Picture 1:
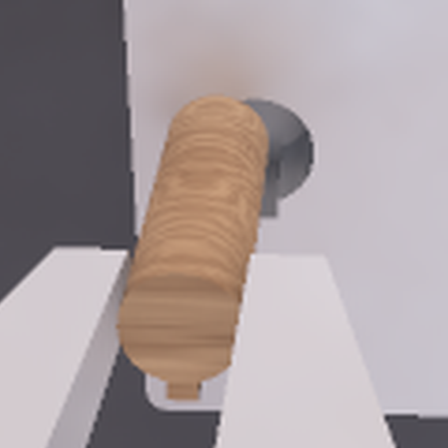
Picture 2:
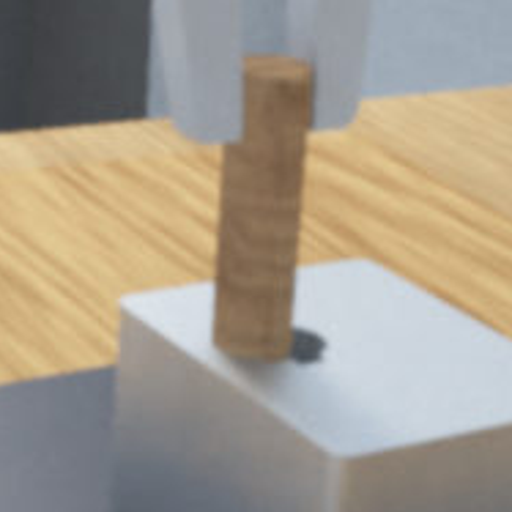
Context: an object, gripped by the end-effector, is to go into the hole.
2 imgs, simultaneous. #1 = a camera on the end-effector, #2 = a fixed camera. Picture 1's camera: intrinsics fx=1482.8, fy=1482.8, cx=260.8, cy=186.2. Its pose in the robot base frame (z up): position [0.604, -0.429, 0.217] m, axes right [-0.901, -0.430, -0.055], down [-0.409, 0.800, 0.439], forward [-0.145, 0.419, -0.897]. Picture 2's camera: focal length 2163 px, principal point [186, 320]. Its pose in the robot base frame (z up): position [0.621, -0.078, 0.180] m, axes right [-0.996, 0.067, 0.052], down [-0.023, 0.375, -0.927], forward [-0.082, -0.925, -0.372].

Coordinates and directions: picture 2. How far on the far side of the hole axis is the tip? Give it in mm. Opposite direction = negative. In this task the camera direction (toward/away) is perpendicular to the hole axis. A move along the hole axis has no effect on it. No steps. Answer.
-1.4
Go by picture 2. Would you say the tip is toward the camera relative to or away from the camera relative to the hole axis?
Toward
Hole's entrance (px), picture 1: [256, 152]
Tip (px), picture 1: [217, 142]
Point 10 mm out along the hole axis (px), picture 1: [251, 191]
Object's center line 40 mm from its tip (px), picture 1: [181, 326]
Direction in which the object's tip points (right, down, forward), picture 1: [0.06, -0.44, 0.90]
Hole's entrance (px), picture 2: [281, 341]
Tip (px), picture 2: [251, 342]
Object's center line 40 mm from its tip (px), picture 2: [269, 68]
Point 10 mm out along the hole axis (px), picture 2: [286, 276]
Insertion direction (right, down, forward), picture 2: [-0.05, 0.93, 0.37]
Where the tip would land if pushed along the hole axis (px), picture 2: [251, 343]
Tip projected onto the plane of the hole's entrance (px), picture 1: [217, 141]
